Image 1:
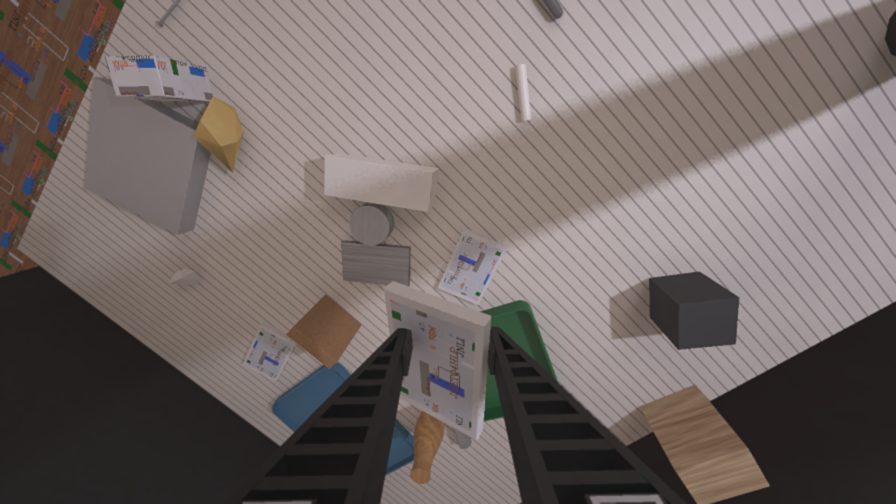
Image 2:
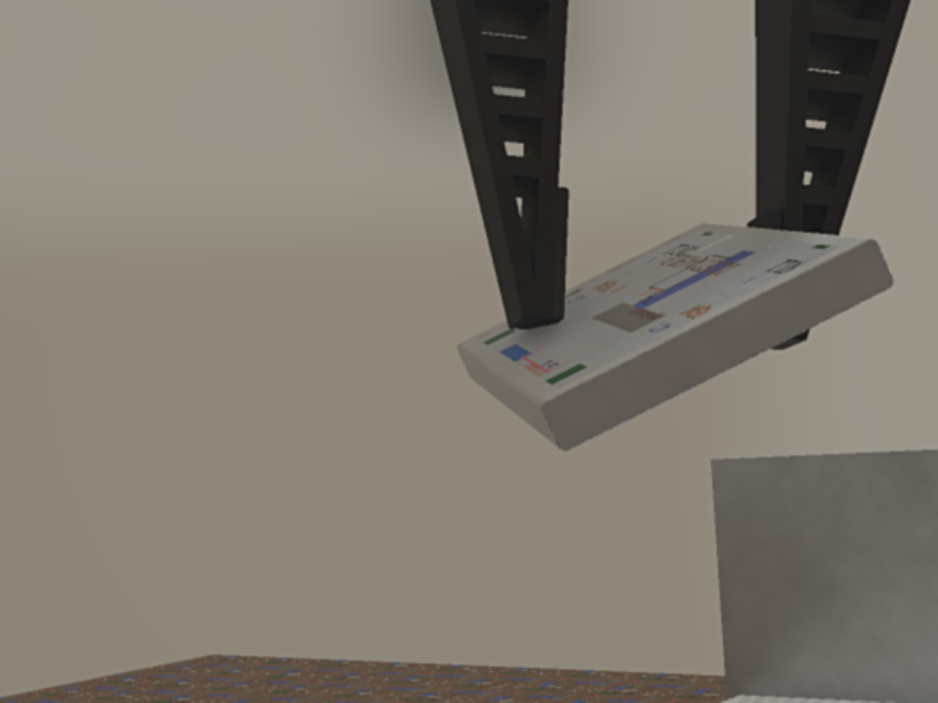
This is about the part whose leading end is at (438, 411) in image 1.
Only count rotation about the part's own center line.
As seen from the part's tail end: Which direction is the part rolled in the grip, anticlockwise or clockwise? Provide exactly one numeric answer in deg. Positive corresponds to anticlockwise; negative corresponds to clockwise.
-31

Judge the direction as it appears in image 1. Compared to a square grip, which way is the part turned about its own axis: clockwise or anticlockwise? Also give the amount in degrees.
clockwise, 31 degrees

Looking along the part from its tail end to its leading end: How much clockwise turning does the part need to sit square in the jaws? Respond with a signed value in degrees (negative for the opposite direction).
-31

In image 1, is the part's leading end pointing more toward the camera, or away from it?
away

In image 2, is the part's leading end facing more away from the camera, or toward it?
toward

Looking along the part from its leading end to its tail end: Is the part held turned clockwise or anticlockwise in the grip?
anticlockwise
